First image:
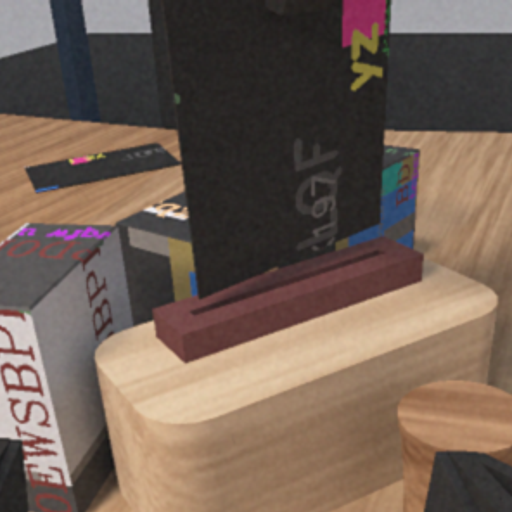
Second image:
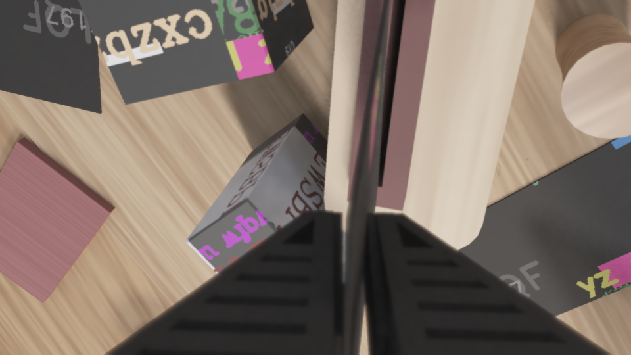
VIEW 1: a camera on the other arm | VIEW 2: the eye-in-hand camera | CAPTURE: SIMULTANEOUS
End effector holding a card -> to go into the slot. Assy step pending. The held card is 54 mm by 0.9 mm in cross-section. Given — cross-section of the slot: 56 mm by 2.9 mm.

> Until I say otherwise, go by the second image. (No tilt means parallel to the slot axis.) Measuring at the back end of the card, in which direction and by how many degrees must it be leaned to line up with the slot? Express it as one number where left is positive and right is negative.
+6.1°
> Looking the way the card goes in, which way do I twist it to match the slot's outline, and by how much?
Clockwise, 2.6°
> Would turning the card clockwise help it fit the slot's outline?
Yes.
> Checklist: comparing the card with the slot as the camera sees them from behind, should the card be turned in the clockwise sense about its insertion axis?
Yes
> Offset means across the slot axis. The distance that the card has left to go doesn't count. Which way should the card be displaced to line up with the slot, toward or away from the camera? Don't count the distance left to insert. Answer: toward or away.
away
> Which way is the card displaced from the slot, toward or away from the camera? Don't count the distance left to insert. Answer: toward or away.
toward
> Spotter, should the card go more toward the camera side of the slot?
No
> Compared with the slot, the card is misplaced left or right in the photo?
Left
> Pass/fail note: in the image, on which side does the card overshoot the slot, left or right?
Left
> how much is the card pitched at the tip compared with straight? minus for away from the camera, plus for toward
+2.5°
